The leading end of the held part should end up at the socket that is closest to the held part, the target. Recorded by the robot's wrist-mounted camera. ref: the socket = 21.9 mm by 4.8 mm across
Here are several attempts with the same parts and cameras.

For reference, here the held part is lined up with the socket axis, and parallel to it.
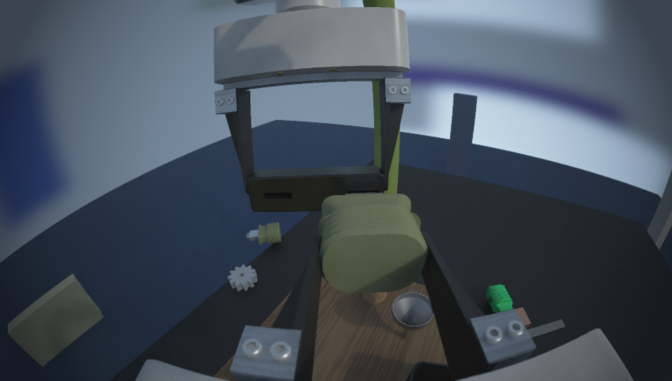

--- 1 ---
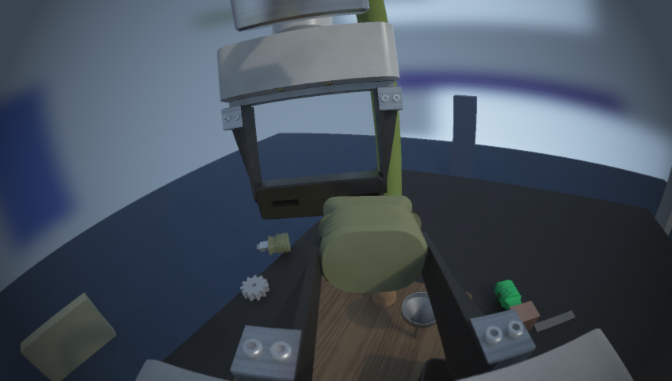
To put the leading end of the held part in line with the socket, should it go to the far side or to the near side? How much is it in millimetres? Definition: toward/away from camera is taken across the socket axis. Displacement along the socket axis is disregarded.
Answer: 4.1 mm to the far side
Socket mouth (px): (364, 196)
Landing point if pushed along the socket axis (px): (364, 191)
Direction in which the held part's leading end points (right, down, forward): [0.05, -0.35, 0.94]
